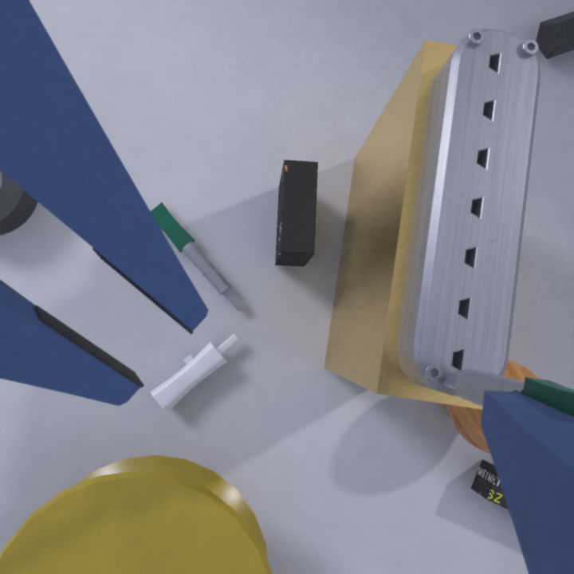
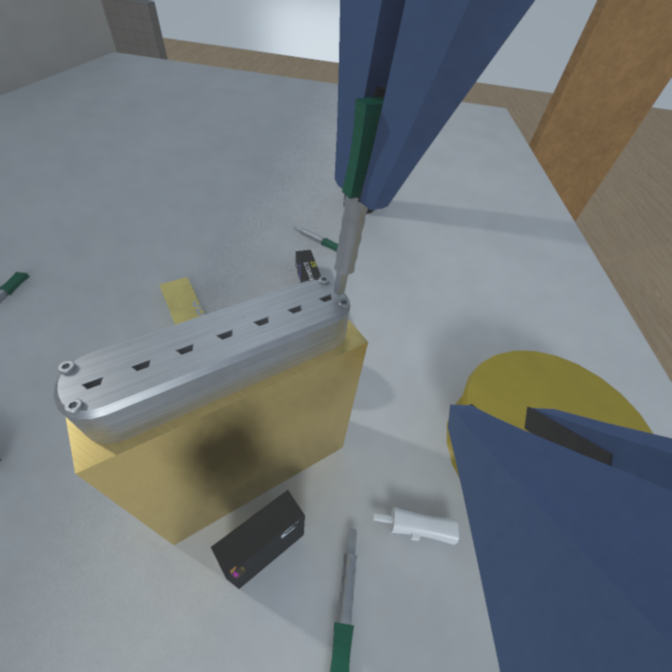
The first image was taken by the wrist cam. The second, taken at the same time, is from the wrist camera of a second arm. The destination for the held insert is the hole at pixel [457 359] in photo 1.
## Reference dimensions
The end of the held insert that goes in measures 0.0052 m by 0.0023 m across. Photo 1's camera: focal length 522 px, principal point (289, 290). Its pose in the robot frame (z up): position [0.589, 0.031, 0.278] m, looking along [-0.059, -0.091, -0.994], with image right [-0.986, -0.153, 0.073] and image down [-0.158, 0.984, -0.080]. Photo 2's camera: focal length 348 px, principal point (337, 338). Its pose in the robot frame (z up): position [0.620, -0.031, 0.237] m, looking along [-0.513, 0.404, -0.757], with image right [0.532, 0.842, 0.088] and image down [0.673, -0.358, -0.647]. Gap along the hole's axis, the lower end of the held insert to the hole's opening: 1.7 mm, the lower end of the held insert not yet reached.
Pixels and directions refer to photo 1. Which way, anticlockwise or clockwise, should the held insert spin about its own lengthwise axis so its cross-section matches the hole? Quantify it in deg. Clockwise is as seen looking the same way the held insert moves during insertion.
Clockwise, 1°
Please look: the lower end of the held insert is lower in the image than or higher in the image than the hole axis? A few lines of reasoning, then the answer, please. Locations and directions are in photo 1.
Tip at (451, 378), hole at (457, 359)
Gap along the axis ≈ 1.7 mm
Pushed straight in, it lands at (449, 377)
Its miss has a component of 19.1 px toward the bottom of the picture
Scale that way ≈ 3.65 px/mm
Offset = 19.1 / 3.65 = 5.2 mm
Final answer: Lower
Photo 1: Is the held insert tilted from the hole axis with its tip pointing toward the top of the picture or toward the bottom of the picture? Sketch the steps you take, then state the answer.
Tip at (451, 378)
20 mm back along its center line: (481, 388)
If it were straight, that would be at (484, 385)
The difference has a component of 3.0 px toward the bottom of the picture
At about 4.32 px/mm, that's 3.0 / 4.32 = 0.7 mm
Its back end leans asin(0.7 / 20) = 2° that way, so its tip points toward the top of the picture
Final answer: Up
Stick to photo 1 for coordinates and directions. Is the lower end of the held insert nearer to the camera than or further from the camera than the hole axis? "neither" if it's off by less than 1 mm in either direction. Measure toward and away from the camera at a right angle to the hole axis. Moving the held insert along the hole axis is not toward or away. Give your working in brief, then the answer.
Photo 1: tip at (451, 378), hole at (457, 359)
Photo 2: tip at (339, 294), hole at (326, 298)
Let g be the gap along the axis, d the offset away from photo 1's camera, and s the offset downward in photo 1
s ≈ 5.2 mm
In photo 1 it looks -1.1 mm out along the axis: 0.38 g + 0.93 d - 0.04 s = -1.1
In photo 2 it looks 2.2 mm out along the axis: 0.73 g + 0.57 d + 0.37 s = 2.2
Solving: g = 1.7 mm, d = -1.6 mm
Final answer: Nearer
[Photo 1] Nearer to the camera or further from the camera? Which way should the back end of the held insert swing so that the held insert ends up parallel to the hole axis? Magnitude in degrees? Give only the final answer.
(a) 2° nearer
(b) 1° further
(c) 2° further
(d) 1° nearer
c
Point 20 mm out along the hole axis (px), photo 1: (491, 364)
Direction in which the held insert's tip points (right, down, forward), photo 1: [-0.03, 0.05, 1.00]
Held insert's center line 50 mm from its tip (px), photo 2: (361, 175)
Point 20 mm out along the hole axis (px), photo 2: (329, 259)
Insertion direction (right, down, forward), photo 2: [-0.09, 0.65, 0.76]
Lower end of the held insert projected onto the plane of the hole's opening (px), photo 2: (339, 297)
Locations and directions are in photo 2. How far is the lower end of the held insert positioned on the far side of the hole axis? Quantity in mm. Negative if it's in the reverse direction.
1.6
